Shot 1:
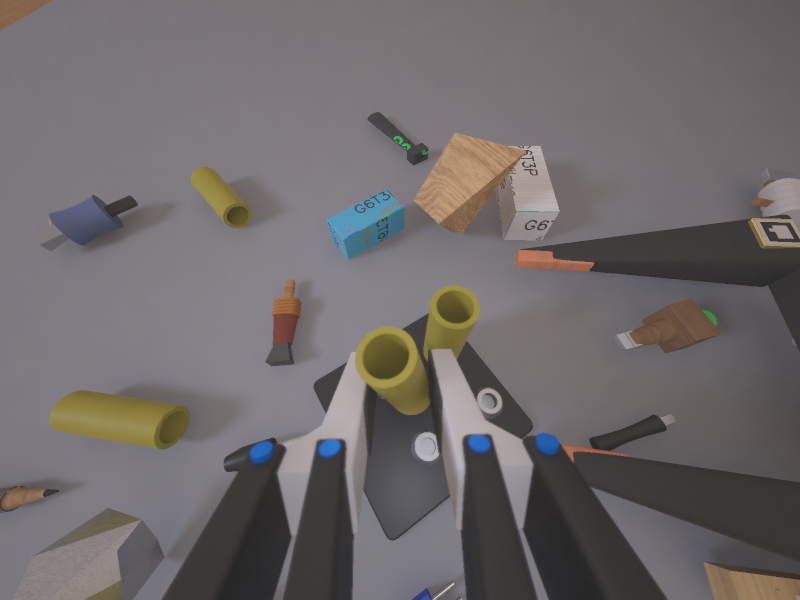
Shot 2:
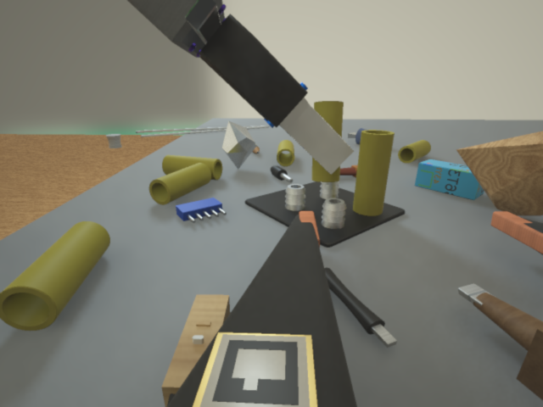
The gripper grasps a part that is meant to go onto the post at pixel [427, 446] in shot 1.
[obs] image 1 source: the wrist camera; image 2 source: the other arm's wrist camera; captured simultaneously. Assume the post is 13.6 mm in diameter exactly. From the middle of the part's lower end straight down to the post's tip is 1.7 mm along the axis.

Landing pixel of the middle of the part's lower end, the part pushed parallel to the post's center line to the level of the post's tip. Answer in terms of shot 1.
(411,393)

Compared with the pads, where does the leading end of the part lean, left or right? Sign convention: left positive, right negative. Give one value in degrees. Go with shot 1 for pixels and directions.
-10

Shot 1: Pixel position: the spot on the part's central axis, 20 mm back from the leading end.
(403,381)

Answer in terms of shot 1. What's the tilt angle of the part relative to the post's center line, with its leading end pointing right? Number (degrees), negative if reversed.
10

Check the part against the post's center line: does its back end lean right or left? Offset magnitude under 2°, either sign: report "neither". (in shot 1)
Left

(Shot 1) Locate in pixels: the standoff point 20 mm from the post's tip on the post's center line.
(431,444)

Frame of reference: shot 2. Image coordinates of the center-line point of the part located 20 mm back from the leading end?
(326,150)

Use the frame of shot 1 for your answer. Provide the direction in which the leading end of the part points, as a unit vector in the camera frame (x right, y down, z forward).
[0.19, 0.48, 0.86]

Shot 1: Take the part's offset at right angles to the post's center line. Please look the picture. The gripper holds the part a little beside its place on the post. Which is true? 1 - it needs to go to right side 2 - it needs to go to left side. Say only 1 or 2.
1

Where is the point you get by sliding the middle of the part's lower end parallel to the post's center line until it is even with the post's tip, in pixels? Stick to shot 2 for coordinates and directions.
(325,182)

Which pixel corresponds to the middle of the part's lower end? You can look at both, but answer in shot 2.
(325,180)

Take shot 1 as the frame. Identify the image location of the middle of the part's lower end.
(411,392)

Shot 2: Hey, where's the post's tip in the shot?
(295,186)

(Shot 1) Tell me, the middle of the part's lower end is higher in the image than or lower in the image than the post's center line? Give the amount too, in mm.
Higher, 21.0 mm

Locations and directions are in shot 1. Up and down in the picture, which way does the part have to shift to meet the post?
Down

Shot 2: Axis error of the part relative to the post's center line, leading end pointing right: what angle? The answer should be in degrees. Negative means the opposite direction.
1
